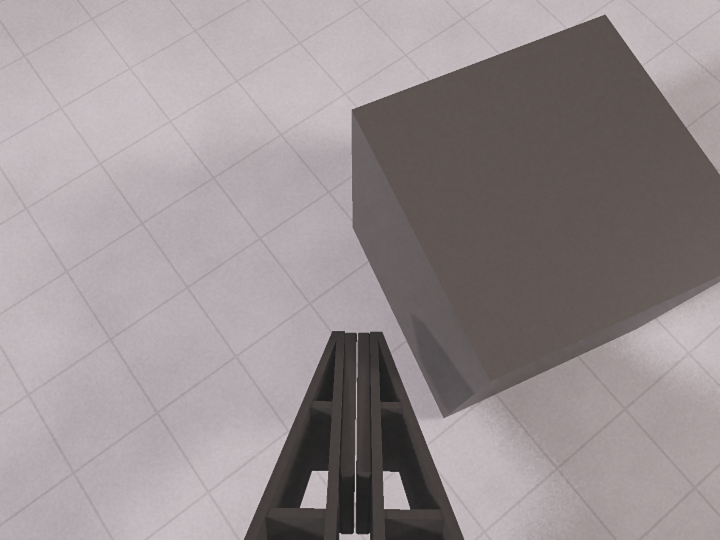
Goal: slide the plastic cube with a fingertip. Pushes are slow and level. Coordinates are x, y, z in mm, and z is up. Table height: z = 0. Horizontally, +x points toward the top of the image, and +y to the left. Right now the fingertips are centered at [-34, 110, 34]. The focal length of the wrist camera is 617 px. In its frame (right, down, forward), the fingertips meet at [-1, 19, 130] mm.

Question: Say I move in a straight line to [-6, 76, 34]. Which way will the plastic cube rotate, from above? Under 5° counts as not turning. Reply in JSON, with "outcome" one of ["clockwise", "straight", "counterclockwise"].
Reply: {"outcome": "straight"}

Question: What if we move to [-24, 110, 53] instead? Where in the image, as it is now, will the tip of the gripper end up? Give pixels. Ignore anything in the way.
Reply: [357, 285]

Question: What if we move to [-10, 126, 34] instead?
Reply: [286, 254]

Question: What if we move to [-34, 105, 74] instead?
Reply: [396, 307]

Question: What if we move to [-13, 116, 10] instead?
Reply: [336, 297]

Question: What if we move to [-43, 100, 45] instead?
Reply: [411, 394]
